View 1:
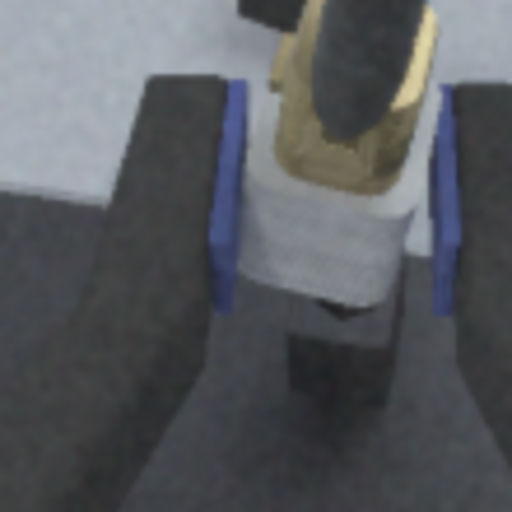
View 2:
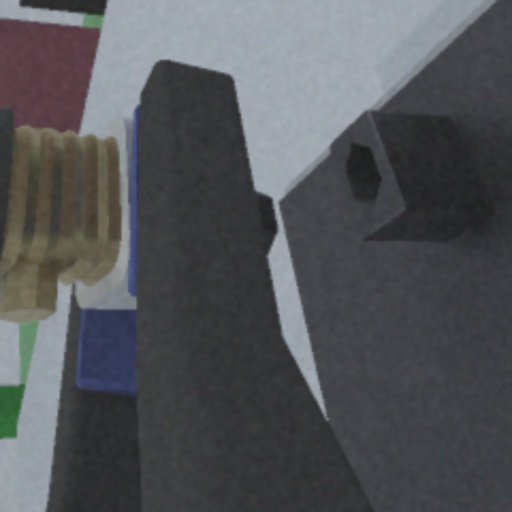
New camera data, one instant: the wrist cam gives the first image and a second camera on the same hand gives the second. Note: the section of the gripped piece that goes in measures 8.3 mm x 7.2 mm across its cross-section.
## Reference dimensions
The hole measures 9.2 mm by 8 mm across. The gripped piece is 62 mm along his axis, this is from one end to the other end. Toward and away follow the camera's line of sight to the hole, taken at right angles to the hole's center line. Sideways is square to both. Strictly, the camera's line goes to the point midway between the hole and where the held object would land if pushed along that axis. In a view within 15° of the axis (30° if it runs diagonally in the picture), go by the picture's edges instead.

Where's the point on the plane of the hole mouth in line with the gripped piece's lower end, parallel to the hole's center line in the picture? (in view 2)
[369, 224]
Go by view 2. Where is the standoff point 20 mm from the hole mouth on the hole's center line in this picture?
[248, 167]
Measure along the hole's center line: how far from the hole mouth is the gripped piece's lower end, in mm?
18.3 mm
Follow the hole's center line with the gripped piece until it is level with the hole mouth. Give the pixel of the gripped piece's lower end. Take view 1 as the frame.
[320, 330]
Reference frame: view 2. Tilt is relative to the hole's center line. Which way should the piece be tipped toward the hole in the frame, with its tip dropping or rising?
rising
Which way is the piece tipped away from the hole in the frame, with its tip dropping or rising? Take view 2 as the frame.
dropping
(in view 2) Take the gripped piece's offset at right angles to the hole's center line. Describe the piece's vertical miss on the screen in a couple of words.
Too far down
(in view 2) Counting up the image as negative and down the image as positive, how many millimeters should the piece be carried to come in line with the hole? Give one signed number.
-6.8 mm
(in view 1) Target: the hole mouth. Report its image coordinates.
[347, 287]
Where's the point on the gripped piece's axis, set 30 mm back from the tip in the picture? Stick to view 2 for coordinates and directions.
[69, 205]
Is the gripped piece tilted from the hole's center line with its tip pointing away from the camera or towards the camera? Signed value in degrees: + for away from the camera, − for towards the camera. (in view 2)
8
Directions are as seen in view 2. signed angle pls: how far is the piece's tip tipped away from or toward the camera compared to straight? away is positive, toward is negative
+8°
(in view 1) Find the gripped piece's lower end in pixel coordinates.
[317, 252]
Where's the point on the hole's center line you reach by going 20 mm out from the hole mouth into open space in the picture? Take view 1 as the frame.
[346, 201]
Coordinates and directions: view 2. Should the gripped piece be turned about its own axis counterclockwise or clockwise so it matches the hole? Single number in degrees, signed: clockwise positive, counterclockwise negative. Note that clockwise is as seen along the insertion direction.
-1
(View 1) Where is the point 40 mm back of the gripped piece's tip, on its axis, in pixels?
[367, 36]
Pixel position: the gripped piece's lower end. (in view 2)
[262, 221]
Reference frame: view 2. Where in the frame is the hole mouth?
[361, 173]
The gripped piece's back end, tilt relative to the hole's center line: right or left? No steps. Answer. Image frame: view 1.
right
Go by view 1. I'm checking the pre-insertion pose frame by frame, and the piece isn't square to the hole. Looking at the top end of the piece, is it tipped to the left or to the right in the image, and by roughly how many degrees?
To the right, about 8°
